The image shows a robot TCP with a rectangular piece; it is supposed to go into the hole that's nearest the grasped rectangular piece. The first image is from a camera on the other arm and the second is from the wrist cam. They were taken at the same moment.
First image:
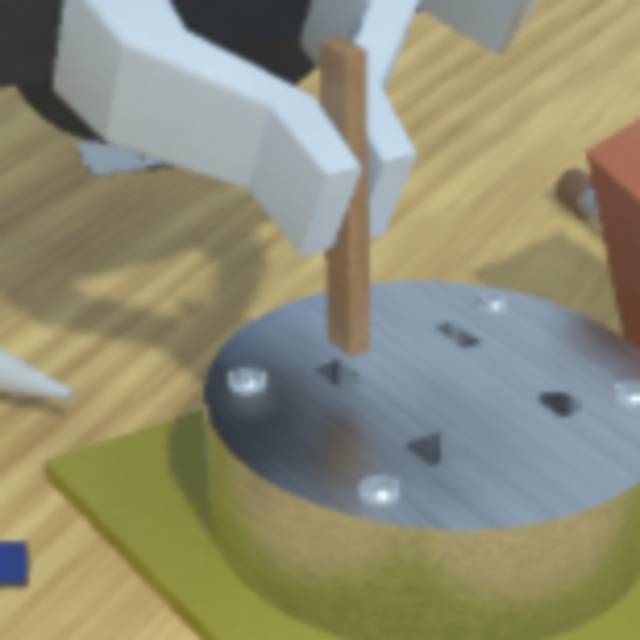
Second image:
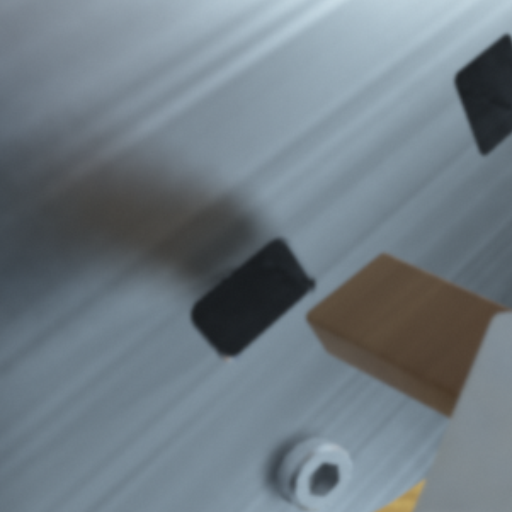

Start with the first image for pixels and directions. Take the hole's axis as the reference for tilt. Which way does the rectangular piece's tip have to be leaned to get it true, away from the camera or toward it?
Away
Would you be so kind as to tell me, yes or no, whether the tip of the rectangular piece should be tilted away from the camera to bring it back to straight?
Yes
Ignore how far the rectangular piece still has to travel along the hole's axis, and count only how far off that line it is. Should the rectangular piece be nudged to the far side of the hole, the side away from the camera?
Yes
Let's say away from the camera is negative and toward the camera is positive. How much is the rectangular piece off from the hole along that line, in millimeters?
+3 mm
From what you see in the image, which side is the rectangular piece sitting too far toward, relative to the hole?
The right
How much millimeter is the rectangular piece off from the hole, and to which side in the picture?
2 mm to the right
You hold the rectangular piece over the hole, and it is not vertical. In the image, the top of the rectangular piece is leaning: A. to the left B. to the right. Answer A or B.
A
